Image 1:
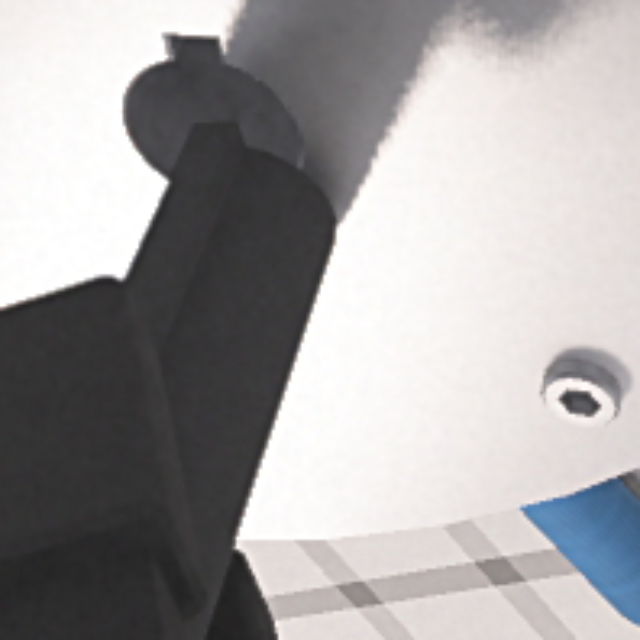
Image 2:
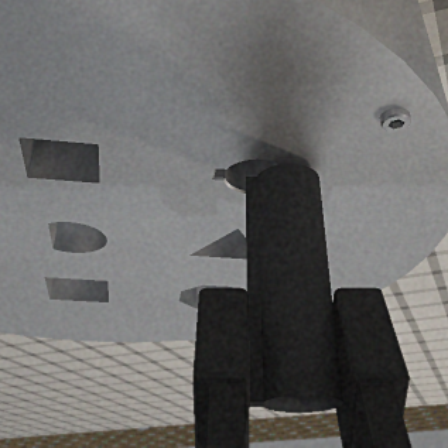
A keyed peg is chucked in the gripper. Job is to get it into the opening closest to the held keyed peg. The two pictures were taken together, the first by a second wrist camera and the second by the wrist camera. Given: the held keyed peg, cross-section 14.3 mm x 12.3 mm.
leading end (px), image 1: (250, 212)
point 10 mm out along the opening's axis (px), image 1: (166, 230)
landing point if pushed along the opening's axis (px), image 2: (287, 173)
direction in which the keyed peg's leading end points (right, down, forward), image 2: [0.00, -0.78, 0.63]
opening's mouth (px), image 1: (210, 132)
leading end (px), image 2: (287, 180)
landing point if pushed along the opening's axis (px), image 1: (257, 196)
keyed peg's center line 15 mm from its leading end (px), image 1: (187, 372)
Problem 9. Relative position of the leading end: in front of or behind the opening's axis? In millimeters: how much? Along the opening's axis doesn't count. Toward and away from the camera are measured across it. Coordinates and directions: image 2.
in front, 1.2 mm
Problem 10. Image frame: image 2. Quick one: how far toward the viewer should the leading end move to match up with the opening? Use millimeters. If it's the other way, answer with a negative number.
-1.2
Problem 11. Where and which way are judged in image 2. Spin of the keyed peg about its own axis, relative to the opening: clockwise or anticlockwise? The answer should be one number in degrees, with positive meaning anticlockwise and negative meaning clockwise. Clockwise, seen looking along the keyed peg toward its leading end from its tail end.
9
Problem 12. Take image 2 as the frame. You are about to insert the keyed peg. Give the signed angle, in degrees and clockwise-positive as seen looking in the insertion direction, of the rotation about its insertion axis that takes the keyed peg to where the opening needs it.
+9°
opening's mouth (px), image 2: (256, 177)
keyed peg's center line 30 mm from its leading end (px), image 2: (298, 341)
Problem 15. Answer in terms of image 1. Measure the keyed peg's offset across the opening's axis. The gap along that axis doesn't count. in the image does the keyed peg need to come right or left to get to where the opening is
left
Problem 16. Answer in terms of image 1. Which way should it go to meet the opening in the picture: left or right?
Left
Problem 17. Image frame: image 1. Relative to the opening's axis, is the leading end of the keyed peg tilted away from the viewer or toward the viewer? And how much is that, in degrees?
0°
